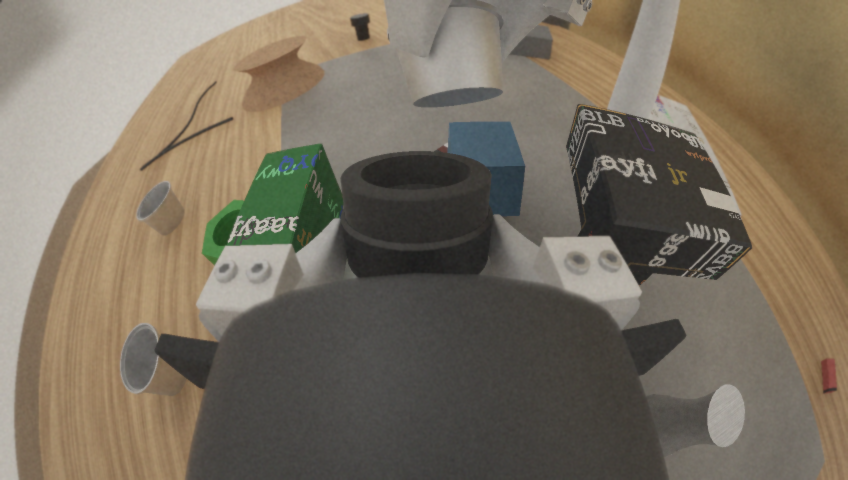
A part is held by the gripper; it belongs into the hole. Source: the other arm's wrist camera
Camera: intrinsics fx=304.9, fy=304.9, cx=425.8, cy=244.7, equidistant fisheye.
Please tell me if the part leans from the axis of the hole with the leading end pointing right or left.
Right

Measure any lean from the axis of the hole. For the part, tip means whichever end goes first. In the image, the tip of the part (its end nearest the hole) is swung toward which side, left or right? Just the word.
right

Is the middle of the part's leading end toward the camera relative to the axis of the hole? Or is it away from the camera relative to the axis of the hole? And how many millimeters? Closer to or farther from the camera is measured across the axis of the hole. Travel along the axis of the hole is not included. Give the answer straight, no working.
16 mm away

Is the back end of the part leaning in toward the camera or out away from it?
away

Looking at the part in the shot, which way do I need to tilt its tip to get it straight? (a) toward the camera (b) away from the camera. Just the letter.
b

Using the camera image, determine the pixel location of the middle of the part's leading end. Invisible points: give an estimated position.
[458, 98]

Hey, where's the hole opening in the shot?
[415, 169]

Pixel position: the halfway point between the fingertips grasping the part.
[449, 57]

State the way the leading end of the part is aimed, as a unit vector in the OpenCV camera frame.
[0.15, 0.95, 0.28]

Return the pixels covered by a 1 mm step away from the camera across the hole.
1.1

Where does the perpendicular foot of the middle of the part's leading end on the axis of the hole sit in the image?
[414, 102]

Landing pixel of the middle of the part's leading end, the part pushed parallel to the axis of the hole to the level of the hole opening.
[456, 155]

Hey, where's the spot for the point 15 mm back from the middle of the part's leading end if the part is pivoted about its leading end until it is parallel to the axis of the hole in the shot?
[458, 52]
